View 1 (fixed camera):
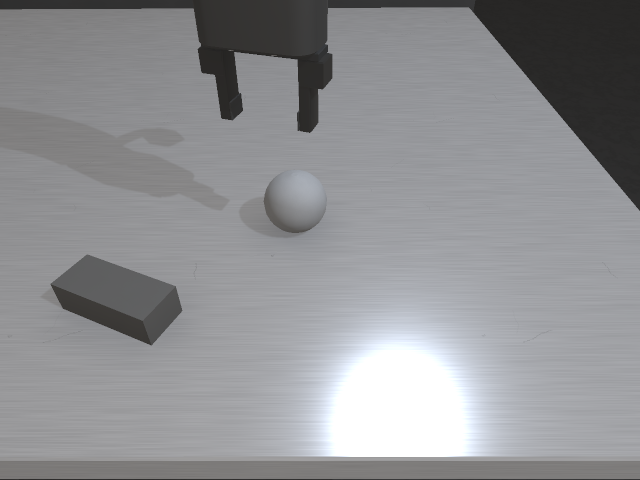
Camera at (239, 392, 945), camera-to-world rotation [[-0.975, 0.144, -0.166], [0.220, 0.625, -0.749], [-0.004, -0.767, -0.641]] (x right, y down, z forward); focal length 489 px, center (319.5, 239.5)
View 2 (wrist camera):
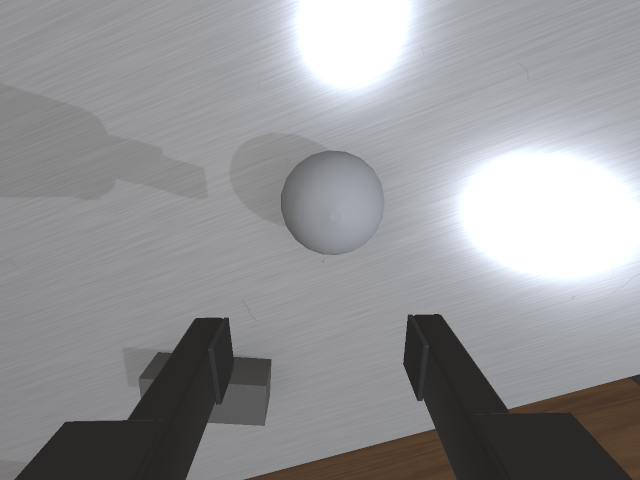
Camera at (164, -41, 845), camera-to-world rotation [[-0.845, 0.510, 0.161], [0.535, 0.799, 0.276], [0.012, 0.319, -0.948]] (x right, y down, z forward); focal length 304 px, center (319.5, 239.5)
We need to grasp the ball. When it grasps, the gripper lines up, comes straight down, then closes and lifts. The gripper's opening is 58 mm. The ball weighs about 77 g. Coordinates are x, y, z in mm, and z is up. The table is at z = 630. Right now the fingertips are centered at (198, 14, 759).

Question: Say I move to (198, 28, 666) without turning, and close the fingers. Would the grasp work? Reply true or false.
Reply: false

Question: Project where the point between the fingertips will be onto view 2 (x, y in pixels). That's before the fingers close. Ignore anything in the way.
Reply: (329, 264)

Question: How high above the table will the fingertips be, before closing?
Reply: 36 mm
